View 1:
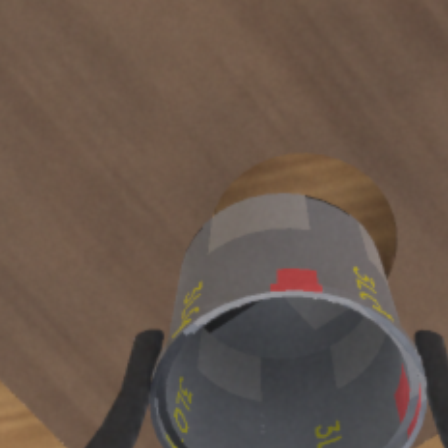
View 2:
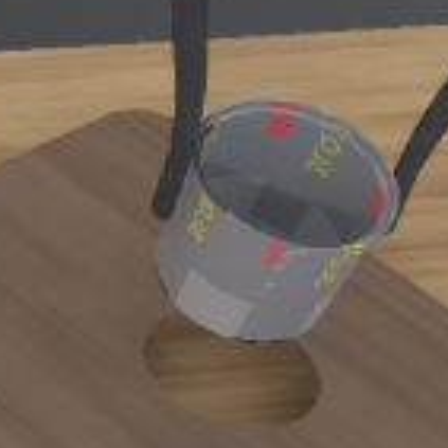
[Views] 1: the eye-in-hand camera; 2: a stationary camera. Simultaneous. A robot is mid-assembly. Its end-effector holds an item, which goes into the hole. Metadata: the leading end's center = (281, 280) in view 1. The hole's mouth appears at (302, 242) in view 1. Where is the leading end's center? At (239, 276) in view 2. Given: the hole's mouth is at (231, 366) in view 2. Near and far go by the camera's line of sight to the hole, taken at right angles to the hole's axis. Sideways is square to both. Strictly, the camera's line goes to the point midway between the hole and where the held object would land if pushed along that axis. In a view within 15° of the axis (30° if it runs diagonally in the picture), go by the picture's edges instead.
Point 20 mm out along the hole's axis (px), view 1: (304, 284)
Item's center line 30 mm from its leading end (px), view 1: (287, 386)
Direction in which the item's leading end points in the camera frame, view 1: [-0.04, -0.45, 0.89]
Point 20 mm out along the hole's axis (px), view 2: (256, 301)
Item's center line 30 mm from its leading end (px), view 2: (287, 186)
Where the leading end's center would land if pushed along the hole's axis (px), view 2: (210, 356)
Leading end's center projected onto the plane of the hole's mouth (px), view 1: (282, 229)

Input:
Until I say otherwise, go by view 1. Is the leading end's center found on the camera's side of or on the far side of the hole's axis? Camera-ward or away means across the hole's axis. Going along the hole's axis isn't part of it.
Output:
Camera's side

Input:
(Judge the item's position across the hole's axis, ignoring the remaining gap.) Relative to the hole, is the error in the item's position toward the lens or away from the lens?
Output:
Toward the lens

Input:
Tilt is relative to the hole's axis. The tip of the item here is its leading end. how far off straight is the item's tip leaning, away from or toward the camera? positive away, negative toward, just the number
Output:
-9.1°

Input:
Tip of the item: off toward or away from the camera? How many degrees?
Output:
Toward, 9.1°

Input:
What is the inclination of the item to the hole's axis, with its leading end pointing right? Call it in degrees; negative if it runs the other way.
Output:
-2.5

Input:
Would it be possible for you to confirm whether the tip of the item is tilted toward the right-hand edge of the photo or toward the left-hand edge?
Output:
It is tilted toward the left-hand edge.

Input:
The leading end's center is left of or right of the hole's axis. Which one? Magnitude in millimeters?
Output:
Left, 4.4 mm

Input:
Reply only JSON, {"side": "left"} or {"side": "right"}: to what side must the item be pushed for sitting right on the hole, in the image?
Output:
{"side": "right"}

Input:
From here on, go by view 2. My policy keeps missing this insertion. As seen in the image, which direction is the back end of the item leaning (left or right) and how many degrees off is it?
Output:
Right, 5.9 degrees

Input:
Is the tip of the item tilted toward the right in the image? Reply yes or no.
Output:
no
